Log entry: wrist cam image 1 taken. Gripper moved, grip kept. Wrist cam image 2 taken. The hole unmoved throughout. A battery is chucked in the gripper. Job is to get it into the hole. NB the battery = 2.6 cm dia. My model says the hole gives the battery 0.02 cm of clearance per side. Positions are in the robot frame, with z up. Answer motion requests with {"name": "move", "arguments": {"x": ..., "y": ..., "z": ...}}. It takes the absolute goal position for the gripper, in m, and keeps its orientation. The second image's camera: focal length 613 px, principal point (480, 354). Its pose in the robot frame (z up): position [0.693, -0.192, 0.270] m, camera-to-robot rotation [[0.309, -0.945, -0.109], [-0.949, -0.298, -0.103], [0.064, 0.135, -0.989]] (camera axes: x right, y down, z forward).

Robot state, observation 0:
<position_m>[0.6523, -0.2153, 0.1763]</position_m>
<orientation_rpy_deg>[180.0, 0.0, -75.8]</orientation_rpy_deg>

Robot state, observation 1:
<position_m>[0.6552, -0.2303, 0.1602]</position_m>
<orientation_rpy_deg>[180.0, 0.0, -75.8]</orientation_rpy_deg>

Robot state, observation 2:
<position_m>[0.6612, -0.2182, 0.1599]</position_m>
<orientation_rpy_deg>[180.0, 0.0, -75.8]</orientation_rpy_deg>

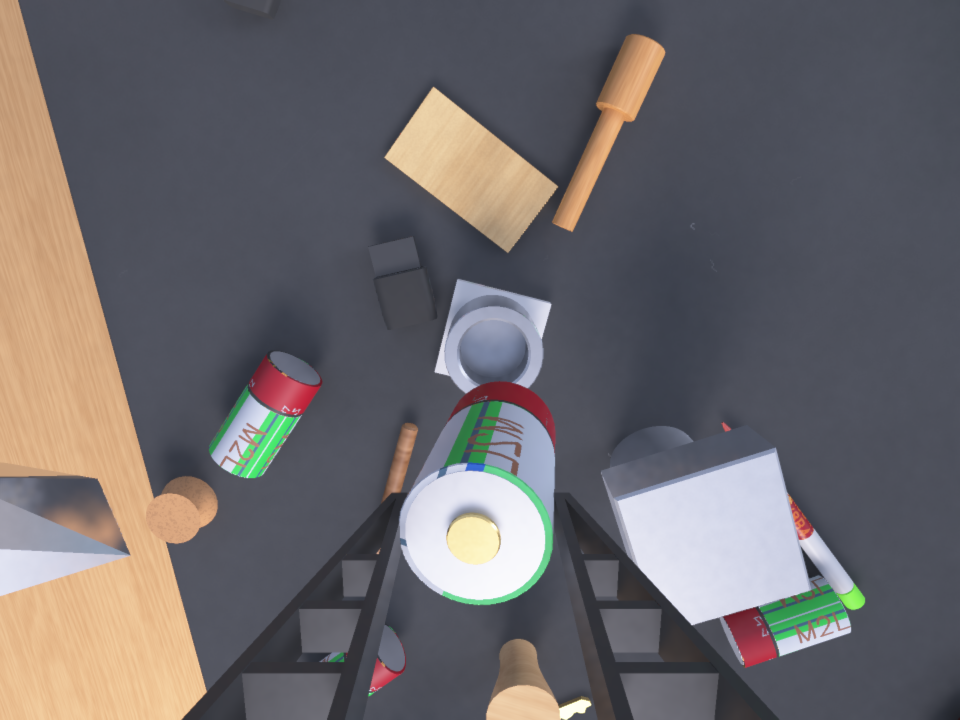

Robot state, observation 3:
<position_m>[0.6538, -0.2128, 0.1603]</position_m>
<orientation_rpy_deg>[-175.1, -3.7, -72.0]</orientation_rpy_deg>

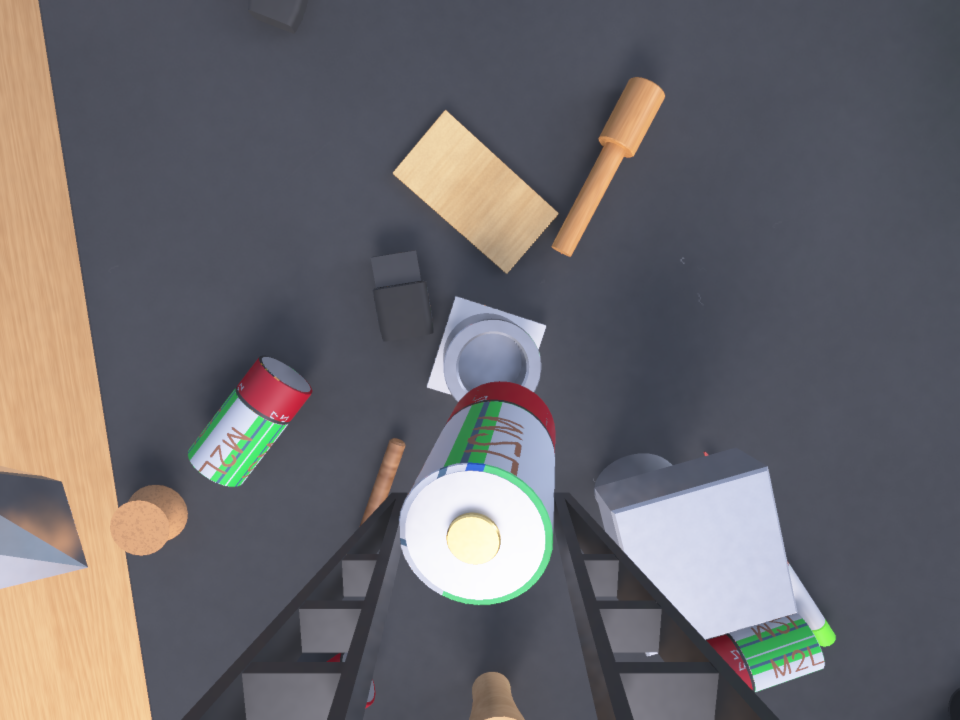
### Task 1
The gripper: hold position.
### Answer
{"name": "move", "arguments": {"x": 0.6538, "y": -0.2128, "z": 0.1603}}
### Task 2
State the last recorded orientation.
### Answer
[-175.1, -3.7, -72.0]
